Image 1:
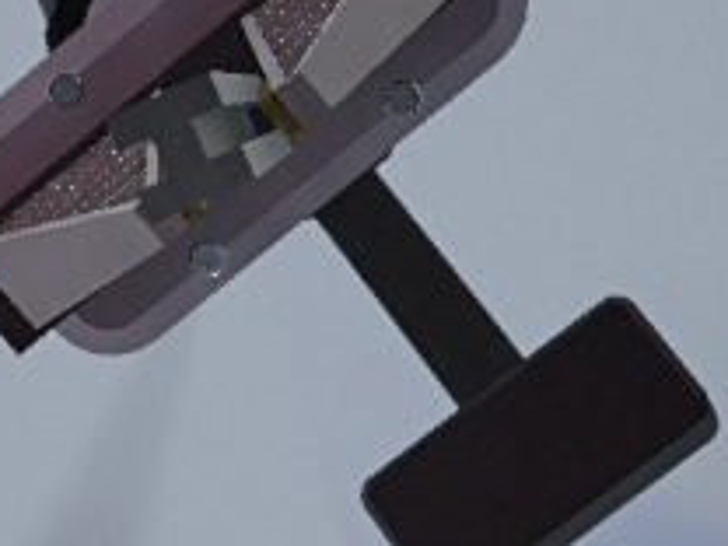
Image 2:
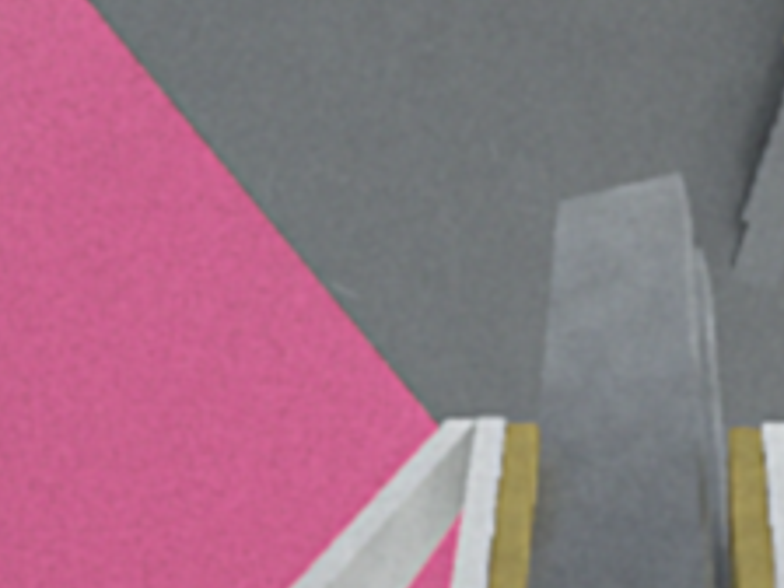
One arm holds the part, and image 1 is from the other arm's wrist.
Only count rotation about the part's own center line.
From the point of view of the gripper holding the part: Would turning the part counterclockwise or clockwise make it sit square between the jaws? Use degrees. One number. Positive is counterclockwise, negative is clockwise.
-15.4
